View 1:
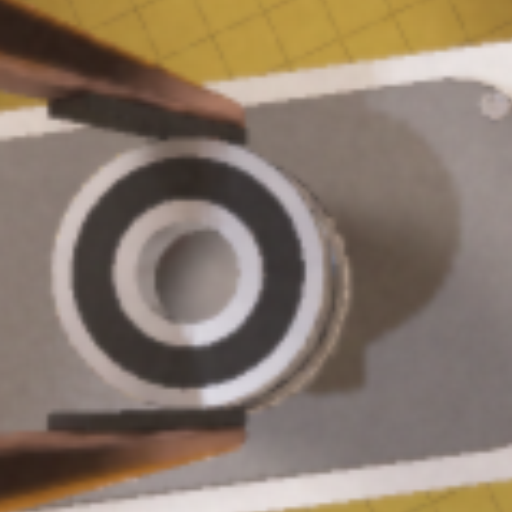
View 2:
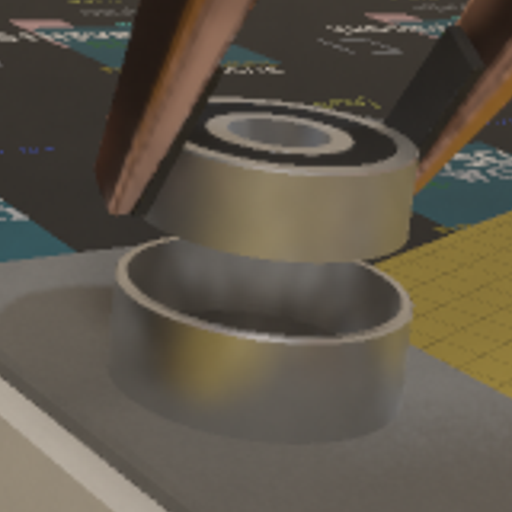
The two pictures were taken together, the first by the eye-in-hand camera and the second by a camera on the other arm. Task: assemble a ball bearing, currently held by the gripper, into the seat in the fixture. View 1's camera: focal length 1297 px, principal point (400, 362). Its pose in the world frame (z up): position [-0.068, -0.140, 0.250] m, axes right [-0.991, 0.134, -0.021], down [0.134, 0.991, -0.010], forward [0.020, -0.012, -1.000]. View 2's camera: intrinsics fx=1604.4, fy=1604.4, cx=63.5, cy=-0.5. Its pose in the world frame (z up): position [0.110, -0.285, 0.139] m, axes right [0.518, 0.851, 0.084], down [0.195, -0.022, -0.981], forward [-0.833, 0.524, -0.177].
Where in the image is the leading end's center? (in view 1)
(203, 279)
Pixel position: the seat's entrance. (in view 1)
(212, 283)
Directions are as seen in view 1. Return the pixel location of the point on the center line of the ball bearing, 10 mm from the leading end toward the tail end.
(188, 273)
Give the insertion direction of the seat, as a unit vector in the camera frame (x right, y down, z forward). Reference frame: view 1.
[0.02, 0.01, 1.00]
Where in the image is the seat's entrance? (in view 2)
(263, 282)
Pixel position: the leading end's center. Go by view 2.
(270, 215)
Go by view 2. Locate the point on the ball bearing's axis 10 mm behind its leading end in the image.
(278, 139)
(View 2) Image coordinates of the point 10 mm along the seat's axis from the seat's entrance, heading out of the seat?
(271, 207)
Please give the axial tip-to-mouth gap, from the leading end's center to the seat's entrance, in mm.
9 mm
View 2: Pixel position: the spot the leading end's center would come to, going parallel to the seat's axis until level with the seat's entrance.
(262, 281)
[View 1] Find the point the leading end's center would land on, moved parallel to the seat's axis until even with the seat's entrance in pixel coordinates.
(214, 283)
